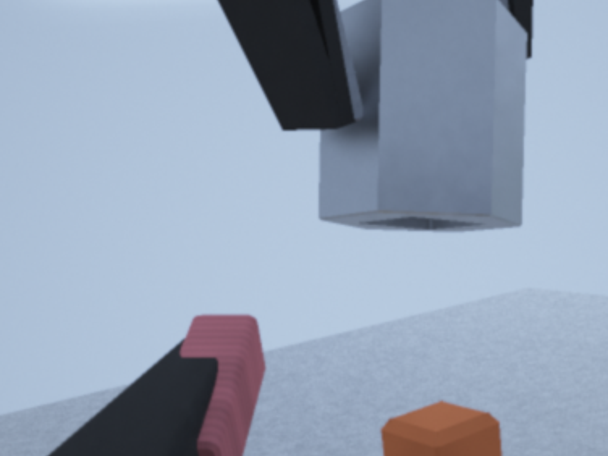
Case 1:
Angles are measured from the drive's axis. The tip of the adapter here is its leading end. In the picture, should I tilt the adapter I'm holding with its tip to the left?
No
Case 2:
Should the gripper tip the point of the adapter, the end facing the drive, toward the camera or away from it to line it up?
Away from it
